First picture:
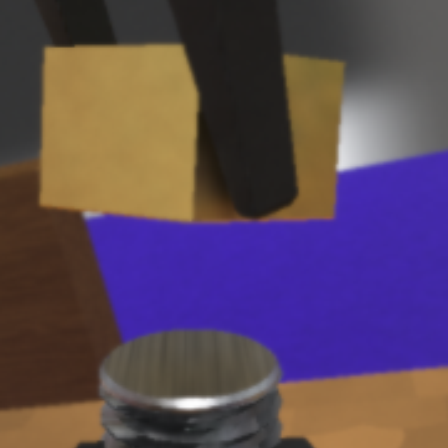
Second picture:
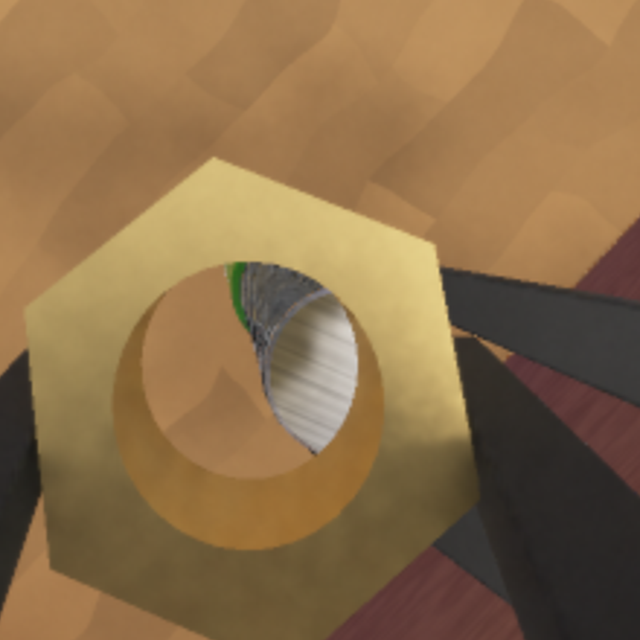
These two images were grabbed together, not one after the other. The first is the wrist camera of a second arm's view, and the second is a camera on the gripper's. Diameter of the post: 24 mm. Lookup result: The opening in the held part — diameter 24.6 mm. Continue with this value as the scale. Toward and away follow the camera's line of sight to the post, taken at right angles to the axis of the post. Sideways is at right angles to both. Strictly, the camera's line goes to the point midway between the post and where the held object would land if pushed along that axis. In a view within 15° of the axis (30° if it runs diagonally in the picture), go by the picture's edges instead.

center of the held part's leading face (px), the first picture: [185, 204]
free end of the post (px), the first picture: [189, 360]
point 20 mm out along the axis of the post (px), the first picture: [186, 208]
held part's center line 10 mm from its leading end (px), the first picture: [188, 135]
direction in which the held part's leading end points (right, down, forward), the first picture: [-0.05, 1.00, 0.08]
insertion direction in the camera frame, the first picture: [0.02, 0.98, 0.19]
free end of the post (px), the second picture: [350, 372]
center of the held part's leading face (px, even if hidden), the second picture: [249, 362]
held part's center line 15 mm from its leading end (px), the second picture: [248, 389]
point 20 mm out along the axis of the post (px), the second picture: [383, 424]
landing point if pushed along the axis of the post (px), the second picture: [241, 327]
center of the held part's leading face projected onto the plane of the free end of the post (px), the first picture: [188, 316]
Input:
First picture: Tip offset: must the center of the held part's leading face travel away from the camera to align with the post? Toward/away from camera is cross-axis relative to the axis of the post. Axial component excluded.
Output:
no
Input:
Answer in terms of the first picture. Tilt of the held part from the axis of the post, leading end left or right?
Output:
left
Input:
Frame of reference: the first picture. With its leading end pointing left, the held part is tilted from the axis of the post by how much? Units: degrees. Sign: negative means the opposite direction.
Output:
4
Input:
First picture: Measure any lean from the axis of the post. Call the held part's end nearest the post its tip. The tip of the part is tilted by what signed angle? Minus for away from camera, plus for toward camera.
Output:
+6°
